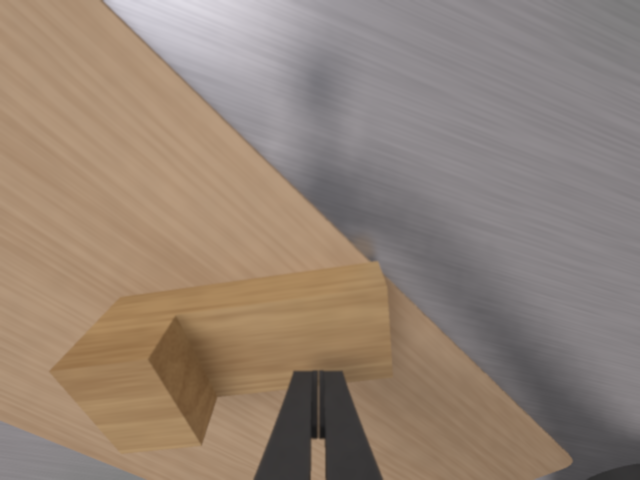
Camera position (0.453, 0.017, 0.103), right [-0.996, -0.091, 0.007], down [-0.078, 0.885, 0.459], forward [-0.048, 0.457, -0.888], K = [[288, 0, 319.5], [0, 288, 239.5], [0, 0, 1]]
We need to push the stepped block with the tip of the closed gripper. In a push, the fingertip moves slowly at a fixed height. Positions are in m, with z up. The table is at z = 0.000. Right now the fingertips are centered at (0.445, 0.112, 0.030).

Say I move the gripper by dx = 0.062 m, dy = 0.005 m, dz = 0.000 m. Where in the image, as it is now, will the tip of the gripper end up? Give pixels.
(152, 376)

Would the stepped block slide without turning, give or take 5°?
Yes

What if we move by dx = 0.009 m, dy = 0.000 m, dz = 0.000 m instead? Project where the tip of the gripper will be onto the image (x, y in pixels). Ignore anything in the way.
(294, 374)

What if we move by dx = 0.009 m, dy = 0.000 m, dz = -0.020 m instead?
(297, 334)
